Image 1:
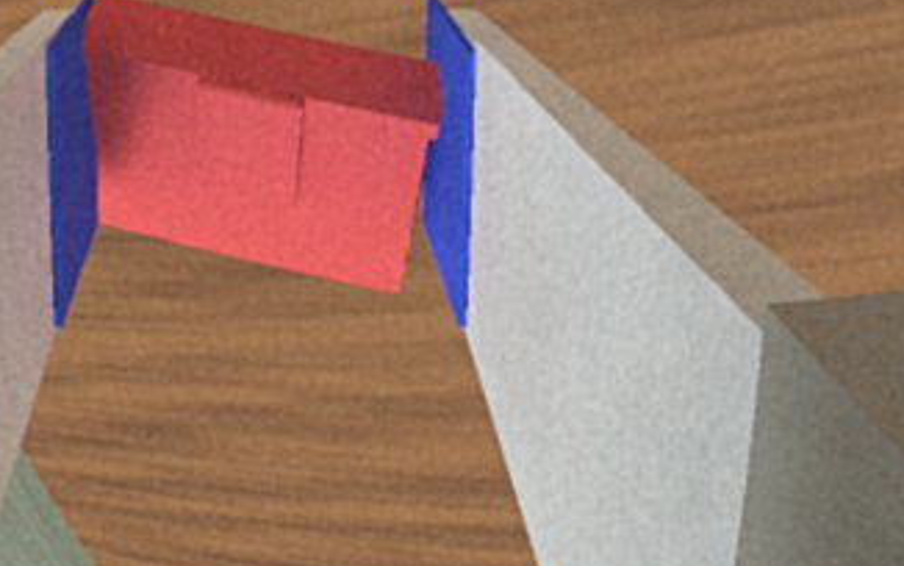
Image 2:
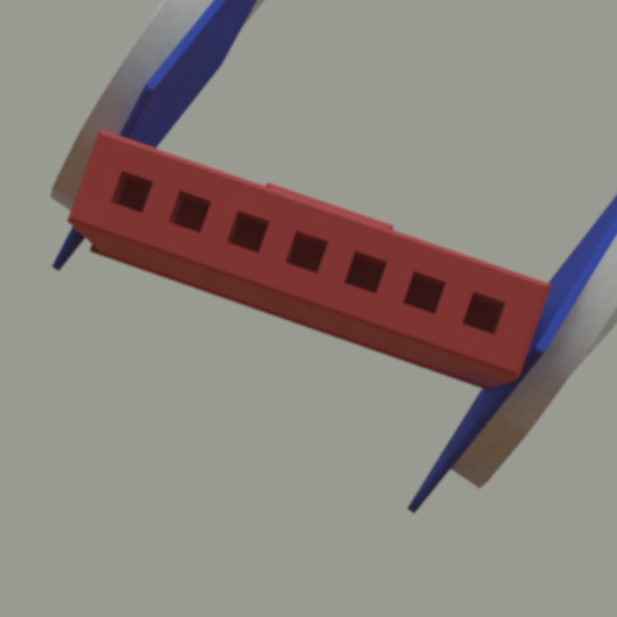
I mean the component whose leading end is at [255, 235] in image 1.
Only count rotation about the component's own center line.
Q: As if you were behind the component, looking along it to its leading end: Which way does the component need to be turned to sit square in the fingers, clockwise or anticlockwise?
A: anticlockwise
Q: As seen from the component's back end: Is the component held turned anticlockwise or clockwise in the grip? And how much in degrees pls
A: clockwise, 15°
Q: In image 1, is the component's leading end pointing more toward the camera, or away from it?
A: away
